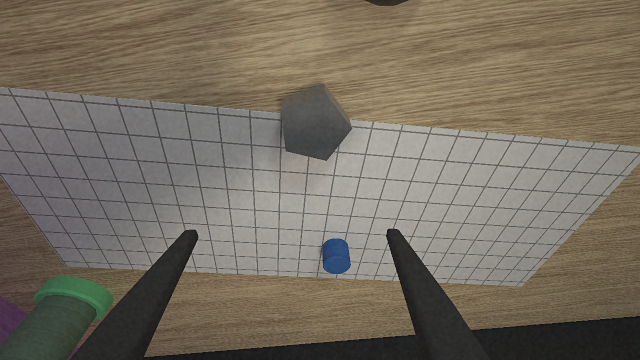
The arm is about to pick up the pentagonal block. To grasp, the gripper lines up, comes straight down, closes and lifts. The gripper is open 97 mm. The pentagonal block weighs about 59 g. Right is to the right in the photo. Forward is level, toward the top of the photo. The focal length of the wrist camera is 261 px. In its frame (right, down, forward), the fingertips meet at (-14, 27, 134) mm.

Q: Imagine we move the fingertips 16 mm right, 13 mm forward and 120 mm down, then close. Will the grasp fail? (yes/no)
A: no
